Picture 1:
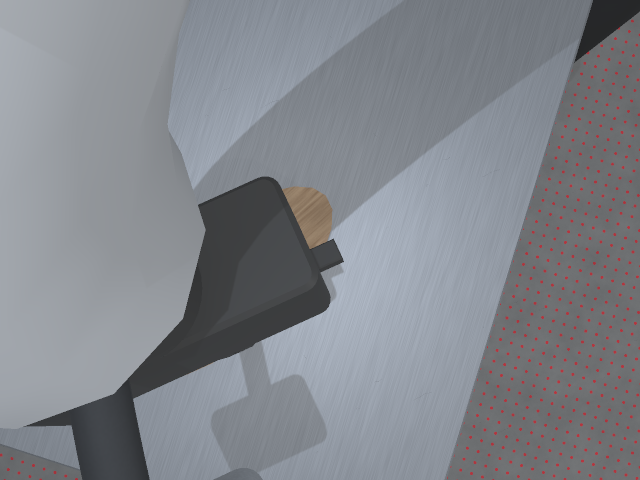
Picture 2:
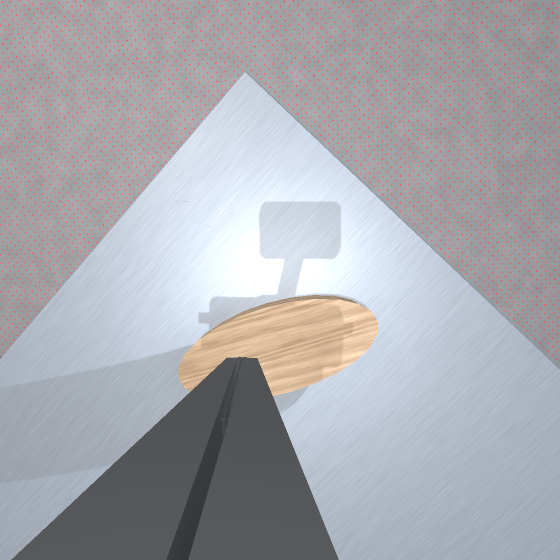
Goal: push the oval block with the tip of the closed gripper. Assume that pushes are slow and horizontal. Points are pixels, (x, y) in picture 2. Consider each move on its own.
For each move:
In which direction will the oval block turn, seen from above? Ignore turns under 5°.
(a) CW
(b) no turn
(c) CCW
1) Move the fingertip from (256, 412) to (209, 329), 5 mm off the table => a
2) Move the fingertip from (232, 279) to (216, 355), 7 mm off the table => c
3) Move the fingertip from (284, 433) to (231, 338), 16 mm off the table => a
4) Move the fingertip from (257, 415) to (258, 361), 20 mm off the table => a
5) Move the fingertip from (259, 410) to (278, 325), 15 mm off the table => a
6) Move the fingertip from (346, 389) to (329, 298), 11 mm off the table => c
